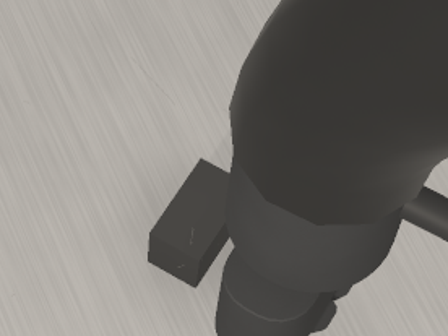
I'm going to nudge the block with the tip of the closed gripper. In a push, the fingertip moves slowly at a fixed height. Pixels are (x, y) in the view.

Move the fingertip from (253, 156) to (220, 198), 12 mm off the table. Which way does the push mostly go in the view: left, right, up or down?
down

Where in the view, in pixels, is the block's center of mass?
(198, 223)

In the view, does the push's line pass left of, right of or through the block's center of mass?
Through it

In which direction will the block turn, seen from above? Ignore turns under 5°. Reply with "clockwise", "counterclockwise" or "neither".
neither
